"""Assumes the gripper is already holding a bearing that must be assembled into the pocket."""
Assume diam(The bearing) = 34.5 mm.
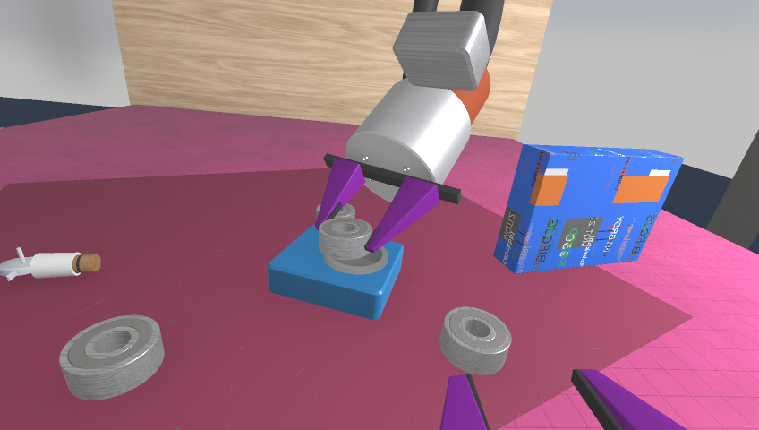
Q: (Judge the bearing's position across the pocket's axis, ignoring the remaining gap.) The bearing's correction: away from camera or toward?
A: Toward the camera.
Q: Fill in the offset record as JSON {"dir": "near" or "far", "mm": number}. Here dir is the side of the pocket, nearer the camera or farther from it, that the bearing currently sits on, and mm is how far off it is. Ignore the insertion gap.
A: {"dir": "far", "mm": 3.5}
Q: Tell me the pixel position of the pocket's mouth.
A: [356, 252]
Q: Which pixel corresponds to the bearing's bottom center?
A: [345, 247]
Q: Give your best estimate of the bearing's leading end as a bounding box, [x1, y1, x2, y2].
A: [318, 235, 371, 259]
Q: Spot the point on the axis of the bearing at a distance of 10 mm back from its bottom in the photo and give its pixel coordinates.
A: [345, 233]
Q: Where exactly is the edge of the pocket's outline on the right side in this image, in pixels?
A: [382, 253]
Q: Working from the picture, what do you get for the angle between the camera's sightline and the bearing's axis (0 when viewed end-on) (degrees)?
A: 63°
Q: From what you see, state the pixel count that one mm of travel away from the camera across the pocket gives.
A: 0.8
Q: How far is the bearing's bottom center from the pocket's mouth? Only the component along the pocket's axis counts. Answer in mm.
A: 1.2 mm
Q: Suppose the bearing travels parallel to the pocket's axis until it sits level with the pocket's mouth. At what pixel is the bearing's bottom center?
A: [345, 248]
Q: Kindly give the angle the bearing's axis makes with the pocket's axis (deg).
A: 3°
